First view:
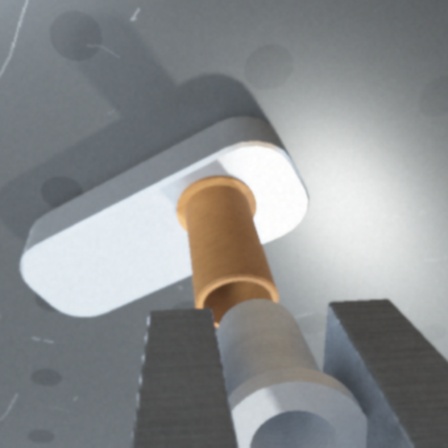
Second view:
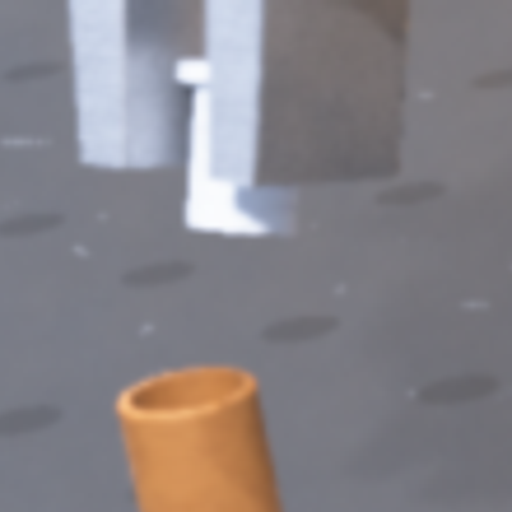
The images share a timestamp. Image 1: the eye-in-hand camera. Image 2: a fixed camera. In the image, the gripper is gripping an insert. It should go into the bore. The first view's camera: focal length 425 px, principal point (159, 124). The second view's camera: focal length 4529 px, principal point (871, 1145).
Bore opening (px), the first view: (237, 304)
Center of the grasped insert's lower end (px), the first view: (257, 336)
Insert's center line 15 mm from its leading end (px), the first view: (287, 426)
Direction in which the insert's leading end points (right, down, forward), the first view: [0.01, -0.17, 0.99]
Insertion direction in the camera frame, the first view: [-0.03, -0.50, 0.86]
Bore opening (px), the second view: (186, 391)
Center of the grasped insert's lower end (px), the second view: (241, 229)
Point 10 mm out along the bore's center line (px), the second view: (168, 306)
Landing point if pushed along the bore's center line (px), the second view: (266, 354)
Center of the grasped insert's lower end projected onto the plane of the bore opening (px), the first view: (238, 257)
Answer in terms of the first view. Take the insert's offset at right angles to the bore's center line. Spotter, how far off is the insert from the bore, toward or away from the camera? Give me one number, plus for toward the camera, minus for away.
+12.5 mm
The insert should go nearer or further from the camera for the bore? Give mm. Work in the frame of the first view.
Further, 12.5 mm.
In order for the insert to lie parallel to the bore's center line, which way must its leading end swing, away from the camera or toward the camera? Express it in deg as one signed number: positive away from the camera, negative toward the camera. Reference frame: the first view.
-20.4
